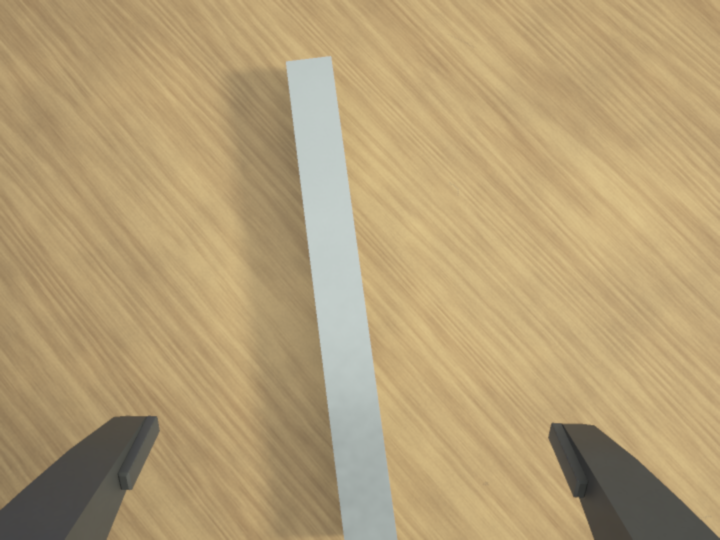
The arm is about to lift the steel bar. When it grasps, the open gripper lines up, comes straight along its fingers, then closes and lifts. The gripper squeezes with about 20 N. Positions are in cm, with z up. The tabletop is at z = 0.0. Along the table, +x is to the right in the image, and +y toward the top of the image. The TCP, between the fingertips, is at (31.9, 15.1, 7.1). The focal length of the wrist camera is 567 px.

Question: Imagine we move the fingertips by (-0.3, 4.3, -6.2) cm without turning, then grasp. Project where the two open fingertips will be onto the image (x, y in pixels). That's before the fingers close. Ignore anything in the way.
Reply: (218, 279) and (474, 284)

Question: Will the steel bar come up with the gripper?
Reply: Yes
